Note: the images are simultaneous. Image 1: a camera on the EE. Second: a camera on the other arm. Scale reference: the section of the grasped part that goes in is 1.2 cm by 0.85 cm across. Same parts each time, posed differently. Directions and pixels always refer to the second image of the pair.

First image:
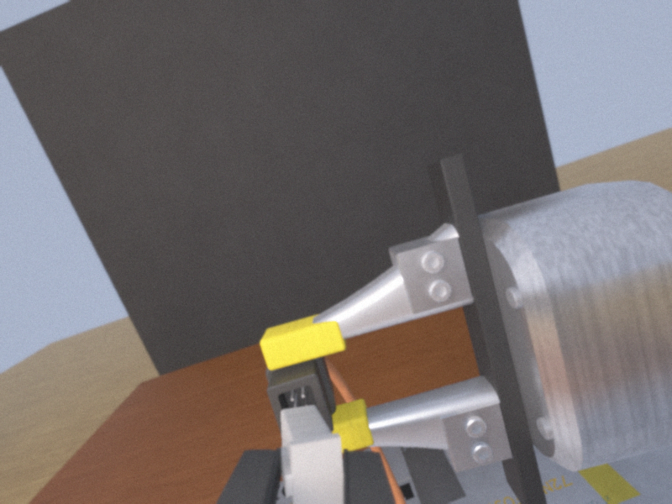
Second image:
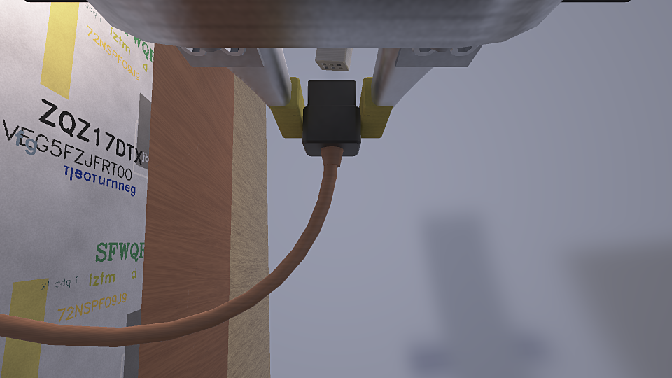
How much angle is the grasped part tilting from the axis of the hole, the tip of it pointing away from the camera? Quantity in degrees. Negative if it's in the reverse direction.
+13
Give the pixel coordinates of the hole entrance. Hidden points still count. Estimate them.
(332, 89)
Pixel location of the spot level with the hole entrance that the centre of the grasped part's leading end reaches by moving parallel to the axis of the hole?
(332, 89)
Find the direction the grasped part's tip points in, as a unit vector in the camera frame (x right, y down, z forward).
[-0.16, 0.99, 0.04]
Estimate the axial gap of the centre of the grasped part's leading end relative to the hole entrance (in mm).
10

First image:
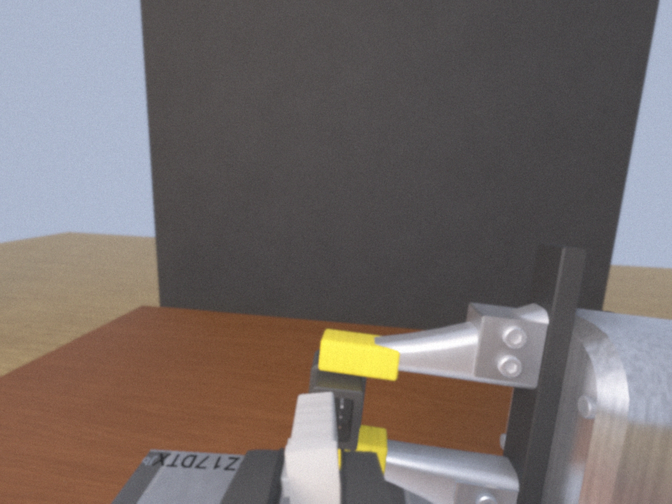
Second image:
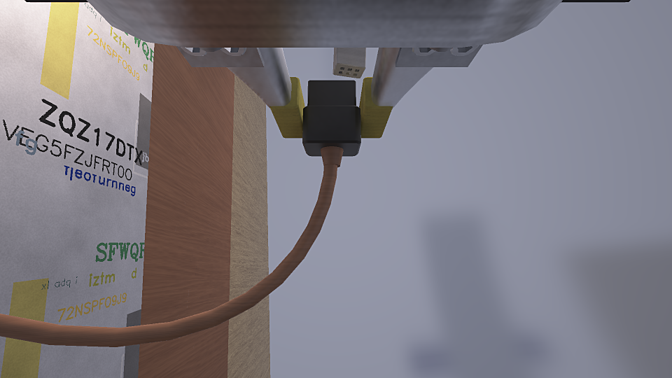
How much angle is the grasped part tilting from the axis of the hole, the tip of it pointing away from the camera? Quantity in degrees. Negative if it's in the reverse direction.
+2
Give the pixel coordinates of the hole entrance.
(332, 89)
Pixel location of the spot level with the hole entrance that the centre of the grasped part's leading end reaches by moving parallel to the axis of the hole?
(349, 95)
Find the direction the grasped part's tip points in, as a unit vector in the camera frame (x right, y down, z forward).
[-0.04, 0.99, -0.14]
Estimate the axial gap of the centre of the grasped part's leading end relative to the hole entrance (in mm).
11

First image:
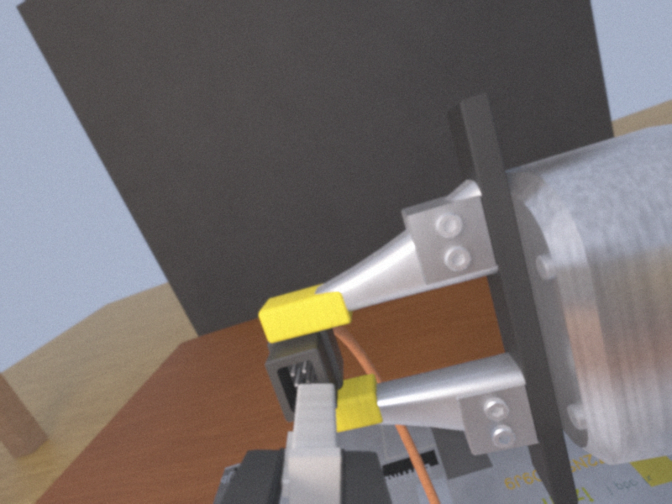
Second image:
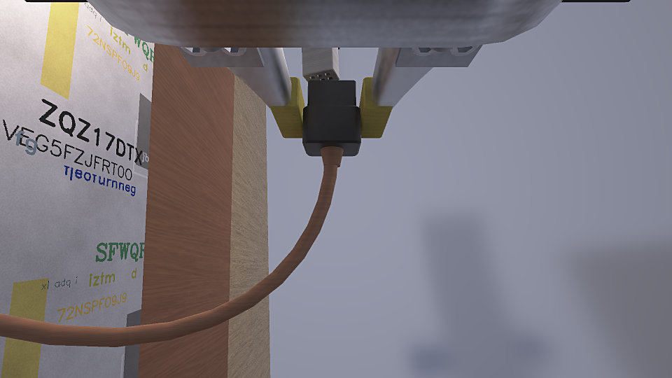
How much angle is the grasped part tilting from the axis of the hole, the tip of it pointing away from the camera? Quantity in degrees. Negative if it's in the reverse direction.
+2
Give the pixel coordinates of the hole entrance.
(332, 89)
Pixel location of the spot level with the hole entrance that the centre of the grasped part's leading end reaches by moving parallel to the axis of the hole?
(321, 85)
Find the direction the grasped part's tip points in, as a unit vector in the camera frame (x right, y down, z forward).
[0.04, 0.99, -0.13]
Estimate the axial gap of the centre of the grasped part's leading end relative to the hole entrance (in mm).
3

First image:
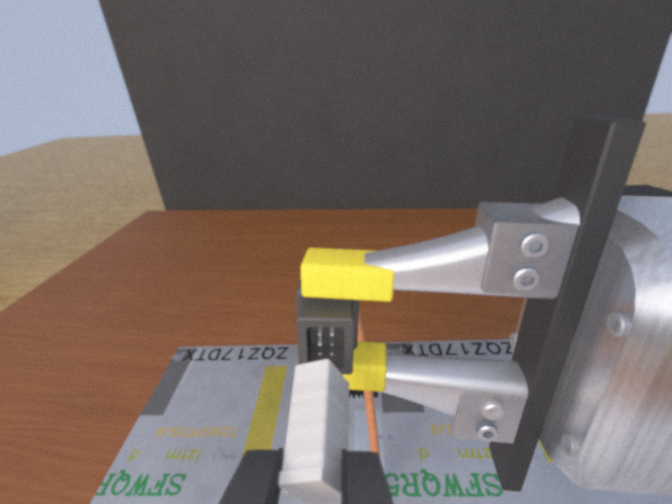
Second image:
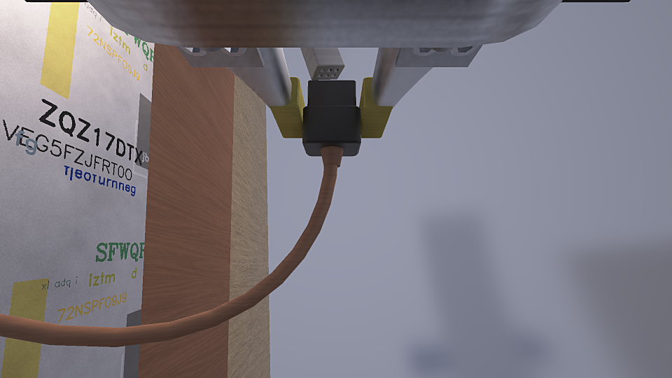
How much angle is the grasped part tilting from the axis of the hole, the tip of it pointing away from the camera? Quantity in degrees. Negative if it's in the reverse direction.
-1
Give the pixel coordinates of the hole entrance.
(332, 89)
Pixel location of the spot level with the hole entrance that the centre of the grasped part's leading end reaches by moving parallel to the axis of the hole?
(328, 90)
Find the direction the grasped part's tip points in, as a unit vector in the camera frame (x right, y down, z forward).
[0.31, 0.93, -0.18]
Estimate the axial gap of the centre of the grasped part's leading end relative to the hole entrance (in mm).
7

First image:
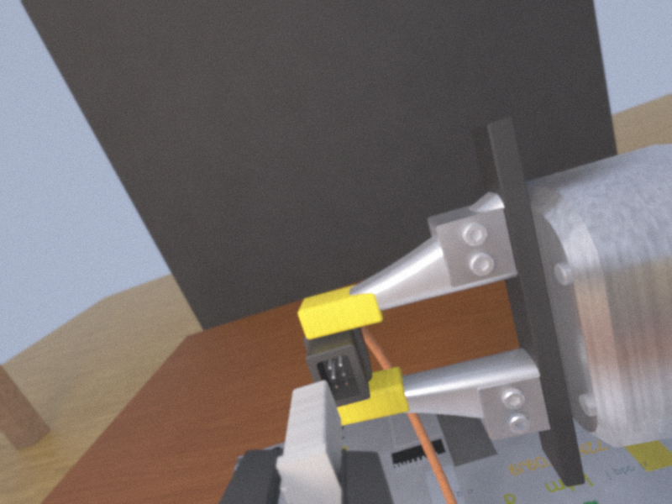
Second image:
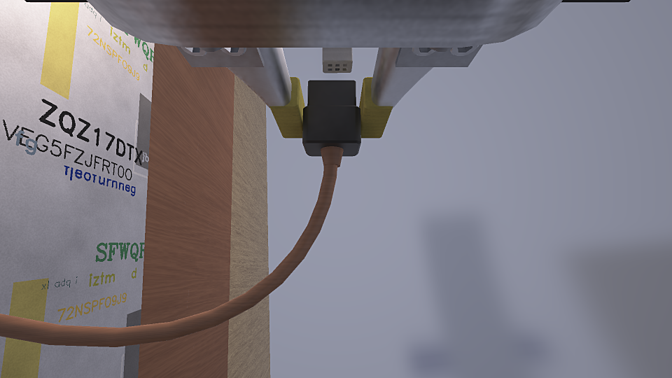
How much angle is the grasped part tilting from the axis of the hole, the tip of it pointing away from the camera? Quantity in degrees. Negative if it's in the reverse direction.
+2
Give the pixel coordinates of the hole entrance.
(332, 89)
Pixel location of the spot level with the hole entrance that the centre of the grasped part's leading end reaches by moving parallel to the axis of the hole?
(337, 95)
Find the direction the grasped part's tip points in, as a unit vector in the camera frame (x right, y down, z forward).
[0.02, 0.99, -0.15]
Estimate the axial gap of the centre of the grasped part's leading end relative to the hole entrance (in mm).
12

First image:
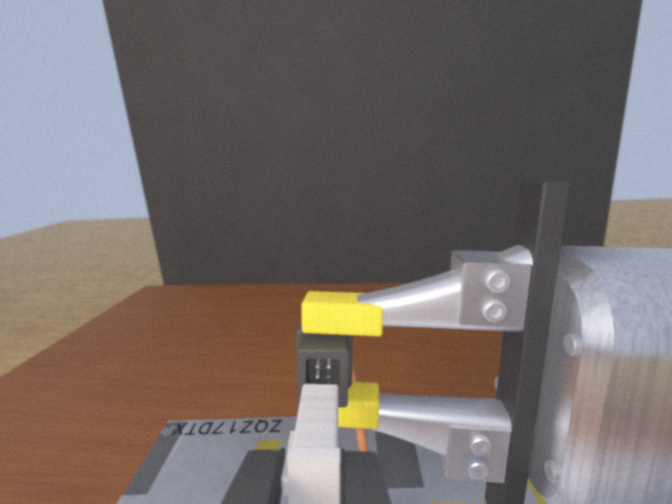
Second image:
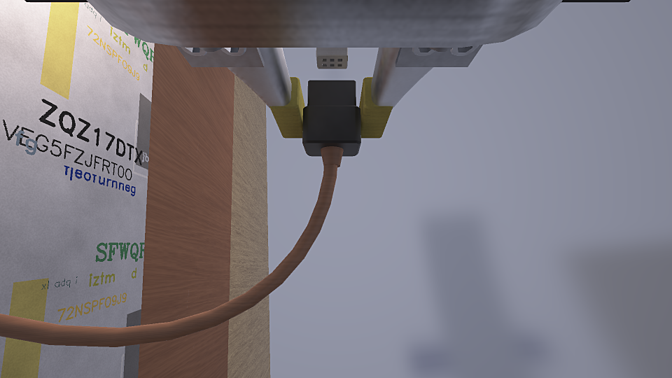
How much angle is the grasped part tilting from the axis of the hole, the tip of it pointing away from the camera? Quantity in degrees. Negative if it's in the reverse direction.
0
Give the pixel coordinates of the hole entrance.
(332, 89)
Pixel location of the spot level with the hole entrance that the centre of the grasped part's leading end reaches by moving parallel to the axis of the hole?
(332, 89)
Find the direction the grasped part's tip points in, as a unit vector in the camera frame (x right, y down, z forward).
[0.00, 0.98, -0.18]
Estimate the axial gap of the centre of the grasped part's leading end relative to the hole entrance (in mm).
11
